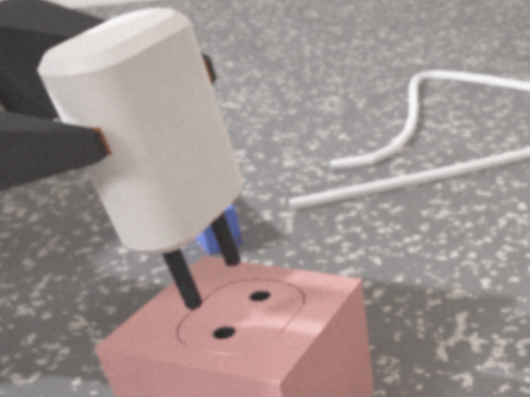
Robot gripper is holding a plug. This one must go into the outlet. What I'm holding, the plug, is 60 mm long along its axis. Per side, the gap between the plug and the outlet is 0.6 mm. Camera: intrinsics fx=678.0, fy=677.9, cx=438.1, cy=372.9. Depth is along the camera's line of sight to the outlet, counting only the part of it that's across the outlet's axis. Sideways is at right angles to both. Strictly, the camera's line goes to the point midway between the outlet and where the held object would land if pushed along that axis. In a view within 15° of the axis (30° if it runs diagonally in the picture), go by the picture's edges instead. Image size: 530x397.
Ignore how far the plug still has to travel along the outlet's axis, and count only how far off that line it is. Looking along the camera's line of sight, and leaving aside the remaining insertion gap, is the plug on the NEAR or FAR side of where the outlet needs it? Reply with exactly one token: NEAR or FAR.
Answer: NEAR
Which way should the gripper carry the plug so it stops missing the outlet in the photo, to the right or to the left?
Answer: It should carry it to the right.
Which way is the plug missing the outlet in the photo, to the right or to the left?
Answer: It's missing it to the left.
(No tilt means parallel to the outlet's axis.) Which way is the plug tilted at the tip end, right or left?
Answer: Right
